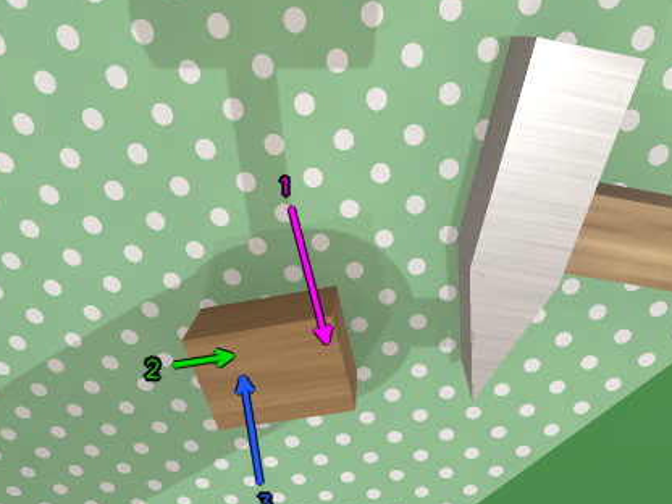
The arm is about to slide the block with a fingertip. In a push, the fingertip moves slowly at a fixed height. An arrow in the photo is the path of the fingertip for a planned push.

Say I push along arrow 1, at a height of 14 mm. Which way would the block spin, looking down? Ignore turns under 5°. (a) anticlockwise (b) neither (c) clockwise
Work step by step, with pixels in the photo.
The push goes from (291, 208) to (326, 341).
In the photo, it goes mostly down.
The center of mass is at (277, 358).
The push's line passes right of the center of mass.
Pushing down, right of the center of mass, turns it clockwise.
Answer: c
